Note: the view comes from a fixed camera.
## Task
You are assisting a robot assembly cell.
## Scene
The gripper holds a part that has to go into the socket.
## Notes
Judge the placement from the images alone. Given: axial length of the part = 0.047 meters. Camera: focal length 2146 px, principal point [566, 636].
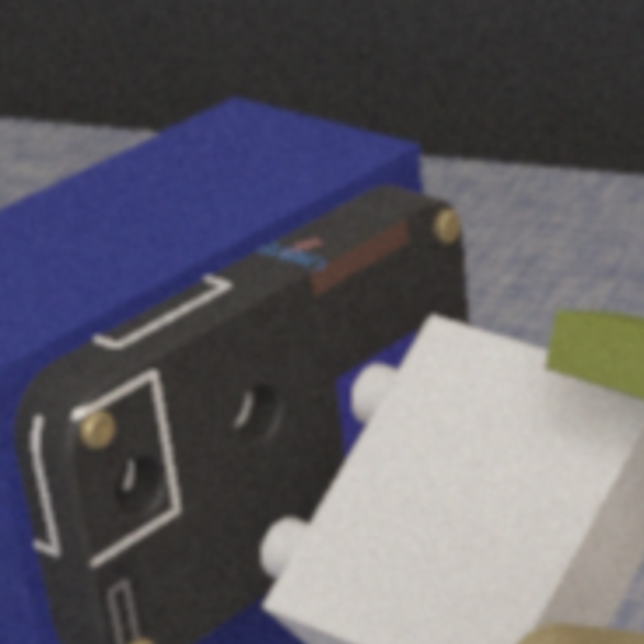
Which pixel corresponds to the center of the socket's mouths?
[202, 450]

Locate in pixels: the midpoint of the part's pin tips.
[324, 468]

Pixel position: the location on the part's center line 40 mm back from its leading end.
[559, 553]

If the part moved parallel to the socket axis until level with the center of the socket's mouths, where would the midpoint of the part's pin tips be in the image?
[178, 415]

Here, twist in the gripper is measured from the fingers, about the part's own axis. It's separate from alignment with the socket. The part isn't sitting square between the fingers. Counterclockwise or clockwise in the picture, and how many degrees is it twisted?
Clockwise, 32°

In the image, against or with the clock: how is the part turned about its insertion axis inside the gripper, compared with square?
with the clock

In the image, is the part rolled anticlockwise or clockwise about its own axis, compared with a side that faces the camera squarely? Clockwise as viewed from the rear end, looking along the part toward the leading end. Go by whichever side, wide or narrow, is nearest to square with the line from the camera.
Clockwise

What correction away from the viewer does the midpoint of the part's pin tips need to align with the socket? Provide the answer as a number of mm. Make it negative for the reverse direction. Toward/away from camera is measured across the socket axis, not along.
+7

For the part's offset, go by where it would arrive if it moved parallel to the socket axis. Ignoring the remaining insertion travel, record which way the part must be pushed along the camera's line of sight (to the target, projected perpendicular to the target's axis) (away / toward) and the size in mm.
Away, 7 mm

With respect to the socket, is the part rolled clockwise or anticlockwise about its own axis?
Anticlockwise

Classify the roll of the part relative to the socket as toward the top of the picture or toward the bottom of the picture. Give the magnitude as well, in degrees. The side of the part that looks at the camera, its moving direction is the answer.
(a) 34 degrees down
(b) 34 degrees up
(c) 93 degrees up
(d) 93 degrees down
a

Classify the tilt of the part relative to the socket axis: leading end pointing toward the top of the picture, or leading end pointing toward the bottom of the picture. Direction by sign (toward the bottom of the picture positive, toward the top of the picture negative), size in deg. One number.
0
